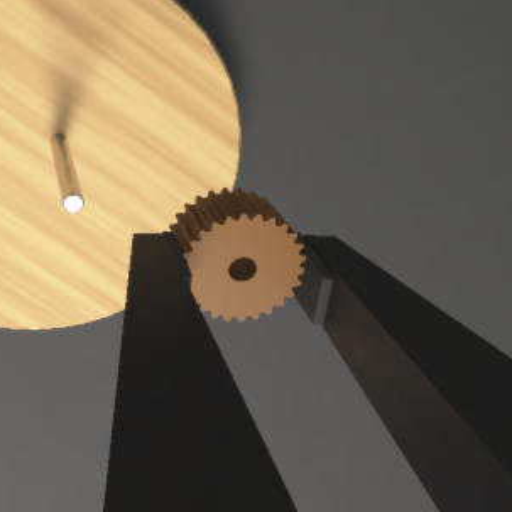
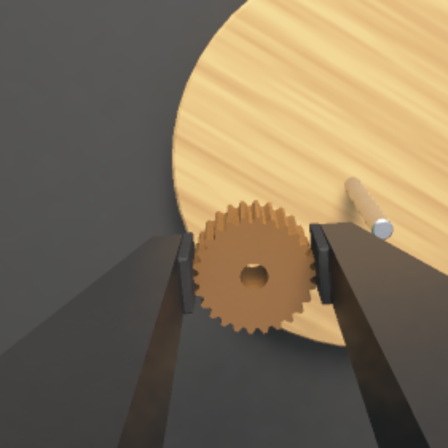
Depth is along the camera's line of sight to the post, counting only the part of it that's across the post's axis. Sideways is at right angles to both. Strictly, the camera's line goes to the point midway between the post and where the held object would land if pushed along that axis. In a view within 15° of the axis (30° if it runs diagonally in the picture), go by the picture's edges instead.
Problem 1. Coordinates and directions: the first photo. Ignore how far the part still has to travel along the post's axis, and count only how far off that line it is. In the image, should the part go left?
Yes

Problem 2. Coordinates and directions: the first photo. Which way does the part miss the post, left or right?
right

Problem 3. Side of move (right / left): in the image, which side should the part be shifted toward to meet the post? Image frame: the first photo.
Left

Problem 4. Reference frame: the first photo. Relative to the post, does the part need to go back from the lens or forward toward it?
Forward toward the lens, 14 mm.

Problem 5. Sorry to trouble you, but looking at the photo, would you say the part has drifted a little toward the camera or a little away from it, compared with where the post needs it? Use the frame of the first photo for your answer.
away
